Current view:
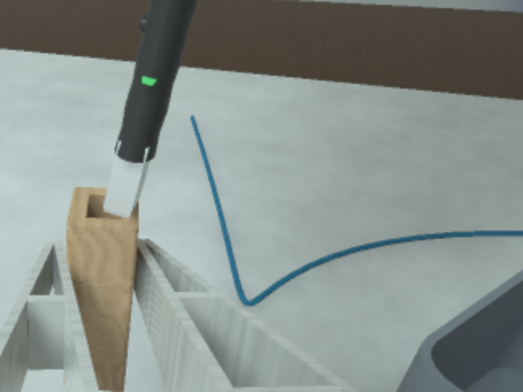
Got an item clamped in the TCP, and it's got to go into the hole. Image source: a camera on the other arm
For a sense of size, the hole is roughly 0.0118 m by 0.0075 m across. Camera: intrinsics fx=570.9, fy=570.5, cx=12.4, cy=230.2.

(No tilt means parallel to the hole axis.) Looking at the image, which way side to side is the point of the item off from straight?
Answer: Left
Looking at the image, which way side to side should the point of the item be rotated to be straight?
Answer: Right
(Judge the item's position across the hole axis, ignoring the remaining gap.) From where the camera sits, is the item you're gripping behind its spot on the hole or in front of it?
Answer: In front
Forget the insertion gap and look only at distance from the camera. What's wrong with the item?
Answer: Too close to the camera.
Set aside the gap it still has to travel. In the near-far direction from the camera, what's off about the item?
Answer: It's too near the camera.
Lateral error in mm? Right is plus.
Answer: 3.6 mm
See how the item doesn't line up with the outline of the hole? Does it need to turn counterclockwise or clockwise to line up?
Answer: counterclockwise
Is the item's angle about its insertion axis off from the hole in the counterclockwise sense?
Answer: No.
